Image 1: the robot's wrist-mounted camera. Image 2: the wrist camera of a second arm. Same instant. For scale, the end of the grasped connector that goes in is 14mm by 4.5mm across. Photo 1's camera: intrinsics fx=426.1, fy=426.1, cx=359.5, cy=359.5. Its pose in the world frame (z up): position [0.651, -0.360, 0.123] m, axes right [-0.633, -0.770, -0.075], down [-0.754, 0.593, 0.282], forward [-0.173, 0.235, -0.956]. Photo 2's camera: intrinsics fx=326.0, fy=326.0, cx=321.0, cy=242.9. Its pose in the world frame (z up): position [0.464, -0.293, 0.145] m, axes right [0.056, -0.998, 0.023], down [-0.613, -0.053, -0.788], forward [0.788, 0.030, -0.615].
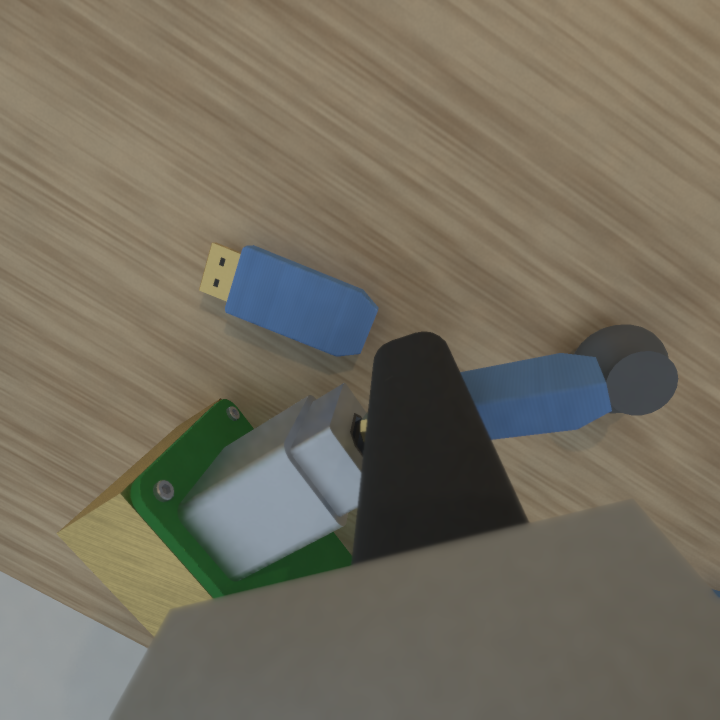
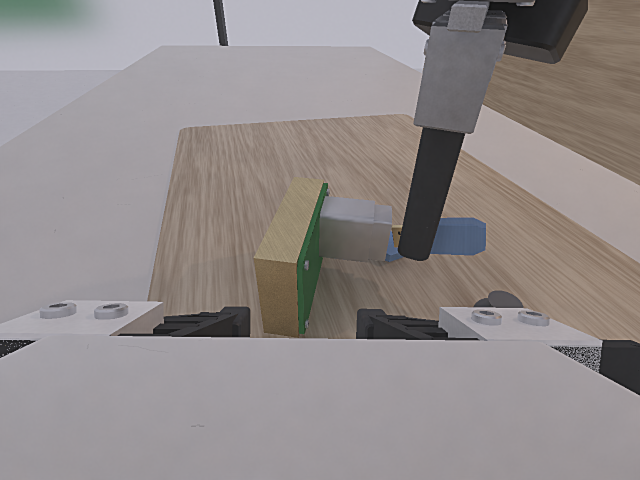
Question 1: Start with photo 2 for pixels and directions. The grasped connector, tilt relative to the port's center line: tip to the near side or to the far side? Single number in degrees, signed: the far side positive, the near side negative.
21

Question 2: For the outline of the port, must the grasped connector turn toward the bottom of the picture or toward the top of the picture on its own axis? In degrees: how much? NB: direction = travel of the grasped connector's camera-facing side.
3° down

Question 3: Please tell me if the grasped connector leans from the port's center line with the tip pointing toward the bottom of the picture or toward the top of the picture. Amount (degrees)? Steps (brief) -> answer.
Tip at (393, 235)
30 mm back along its center line: (447, 236)
If it were straight, that would be at (445, 241)
The difference has a component of 5.0 px toward the top of the picture
At about 1.76 px/mm, that's 5.0 / 1.76 = 2.8 mm
Its tail end leans asin(2.8 / 30) = 5° that way, so its tip points toward the bottom of the picture
So: 5° down

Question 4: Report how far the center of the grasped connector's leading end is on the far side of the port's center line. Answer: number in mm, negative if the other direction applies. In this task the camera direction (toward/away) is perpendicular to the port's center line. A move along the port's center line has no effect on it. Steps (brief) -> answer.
Photo 2: tip at (393, 235), port at (388, 233)
Photo 1: tip at (370, 419), port at (360, 433)
Let g be the gap along the axis, d the offset away from photo 2's camera, and s the offset downward in photo 2
s ≈ 0.6 mm
In photo 2 it looks 3.3 mm out along the axis: 1.0 g - 0.09 d = 3.3
In photo 1 it looks -1.6 mm across the axis (down is positive): -0.97 d + 0.26 s = -1.6
Solving: g = 3.5 mm, d = 1.8 mm
So: 1.8

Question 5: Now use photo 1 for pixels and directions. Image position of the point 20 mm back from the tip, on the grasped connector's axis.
(452, 406)

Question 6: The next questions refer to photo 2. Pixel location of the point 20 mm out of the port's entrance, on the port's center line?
(422, 237)

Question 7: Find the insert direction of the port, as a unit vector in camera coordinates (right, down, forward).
[-0.99, -0.11, 0.11]

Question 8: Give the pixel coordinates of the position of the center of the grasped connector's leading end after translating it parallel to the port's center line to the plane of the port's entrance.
(387, 234)

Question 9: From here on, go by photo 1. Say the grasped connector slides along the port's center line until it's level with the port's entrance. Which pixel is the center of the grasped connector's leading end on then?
(358, 426)
